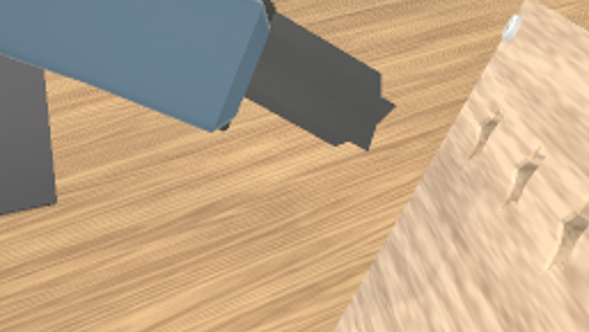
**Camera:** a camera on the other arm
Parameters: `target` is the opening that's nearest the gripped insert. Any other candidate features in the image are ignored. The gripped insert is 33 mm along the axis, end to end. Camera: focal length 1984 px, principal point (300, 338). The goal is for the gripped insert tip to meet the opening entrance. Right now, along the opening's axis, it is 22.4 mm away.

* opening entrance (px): (522, 176)
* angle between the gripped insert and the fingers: 29°
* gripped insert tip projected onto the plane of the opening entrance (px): (510, 195)
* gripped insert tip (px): (366, 116)
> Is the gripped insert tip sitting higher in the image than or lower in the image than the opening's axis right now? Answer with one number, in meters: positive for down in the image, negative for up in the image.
0.0030
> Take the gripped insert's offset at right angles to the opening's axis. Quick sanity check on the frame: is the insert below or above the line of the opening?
Below
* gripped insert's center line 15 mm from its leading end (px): (284, 69)
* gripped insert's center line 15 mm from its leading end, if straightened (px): (268, 62)
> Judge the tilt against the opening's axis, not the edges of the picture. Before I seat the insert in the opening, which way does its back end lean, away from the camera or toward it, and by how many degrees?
Toward the camera, by 27 degrees.
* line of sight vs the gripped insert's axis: 54°
